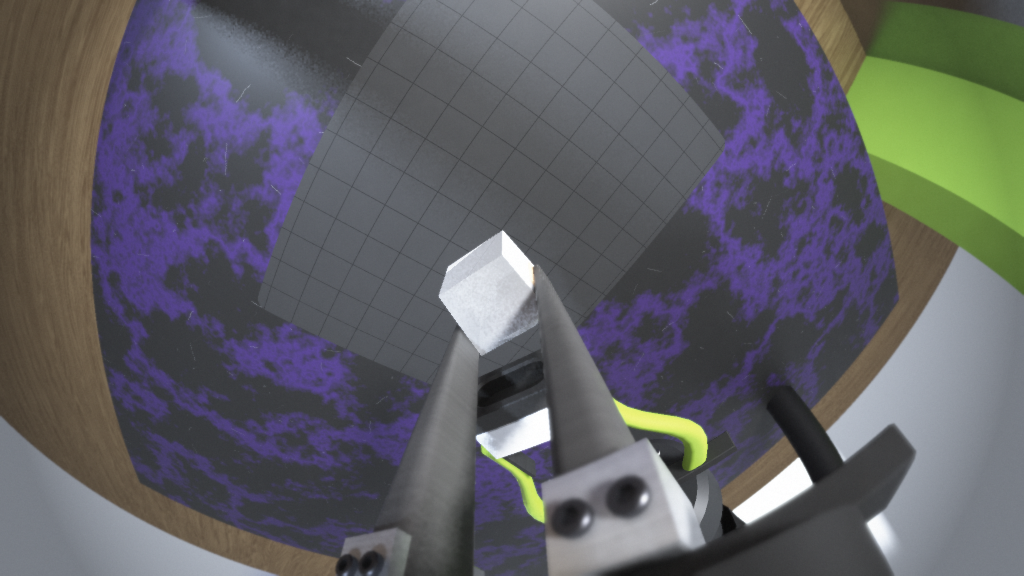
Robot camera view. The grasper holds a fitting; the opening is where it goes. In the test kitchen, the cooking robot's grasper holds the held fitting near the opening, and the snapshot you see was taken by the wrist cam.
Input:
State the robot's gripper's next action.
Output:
Tilt the fitting's tail end 5° to the right, pivoting on its leading end. Shift the fitting 17 mm to the left and 23 mm nearer to the camera. Then slide it straight in.
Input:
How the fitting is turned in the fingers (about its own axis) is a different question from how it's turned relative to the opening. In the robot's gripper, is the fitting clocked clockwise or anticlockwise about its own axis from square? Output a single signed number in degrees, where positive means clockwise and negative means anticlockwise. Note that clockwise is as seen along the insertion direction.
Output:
0
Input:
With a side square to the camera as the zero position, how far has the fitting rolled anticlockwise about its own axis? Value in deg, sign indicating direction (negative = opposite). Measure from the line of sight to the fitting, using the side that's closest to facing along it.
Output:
-18
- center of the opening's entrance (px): [508, 382]
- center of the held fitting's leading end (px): [525, 327]
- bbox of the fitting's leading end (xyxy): [513, 319, 537, 336]
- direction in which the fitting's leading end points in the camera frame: [0.57, 0.73, 0.38]
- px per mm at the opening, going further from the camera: 1.7
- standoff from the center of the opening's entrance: 1 mm
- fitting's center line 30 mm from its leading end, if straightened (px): [485, 267]
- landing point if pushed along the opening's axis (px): [525, 328]
